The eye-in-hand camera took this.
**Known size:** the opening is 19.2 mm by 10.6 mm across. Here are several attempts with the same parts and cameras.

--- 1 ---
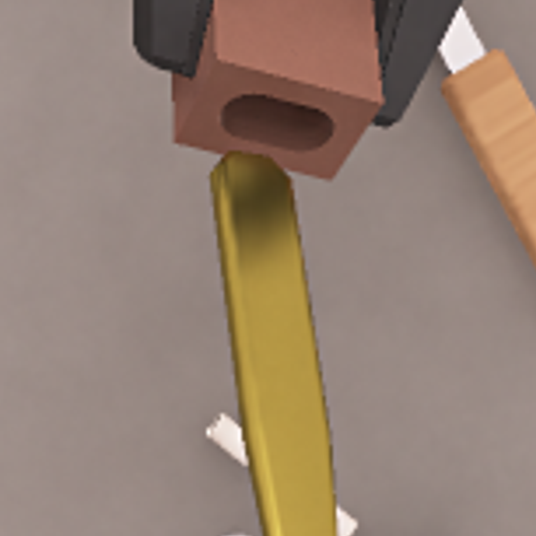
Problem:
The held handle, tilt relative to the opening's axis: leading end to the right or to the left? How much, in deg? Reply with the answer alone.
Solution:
left, 4°

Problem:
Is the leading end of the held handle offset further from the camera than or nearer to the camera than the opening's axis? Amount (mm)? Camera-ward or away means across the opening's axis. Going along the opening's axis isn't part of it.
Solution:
nearer, 2.5 mm
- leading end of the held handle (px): (248, 159)
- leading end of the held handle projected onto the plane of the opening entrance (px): (245, 114)

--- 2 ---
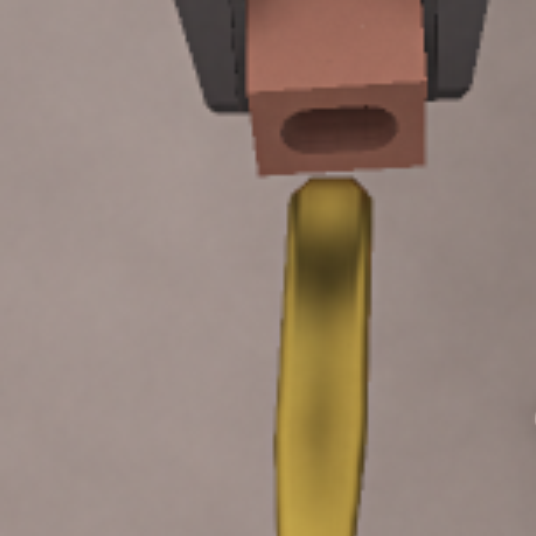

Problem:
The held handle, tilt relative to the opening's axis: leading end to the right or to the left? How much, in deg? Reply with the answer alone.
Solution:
right, 3°

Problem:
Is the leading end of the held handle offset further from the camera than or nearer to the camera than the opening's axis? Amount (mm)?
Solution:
further, 0.5 mm
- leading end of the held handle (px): (331, 183)
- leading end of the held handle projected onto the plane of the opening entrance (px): (330, 133)

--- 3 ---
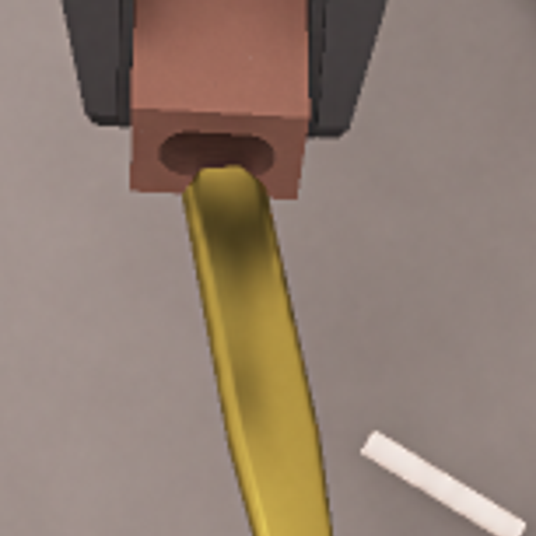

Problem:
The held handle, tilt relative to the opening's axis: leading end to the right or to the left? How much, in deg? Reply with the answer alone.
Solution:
left, 9°

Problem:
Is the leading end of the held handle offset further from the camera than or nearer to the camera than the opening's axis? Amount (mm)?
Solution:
nearer, 5.3 mm
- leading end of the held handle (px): (220, 174)
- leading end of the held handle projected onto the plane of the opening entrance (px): (221, 133)
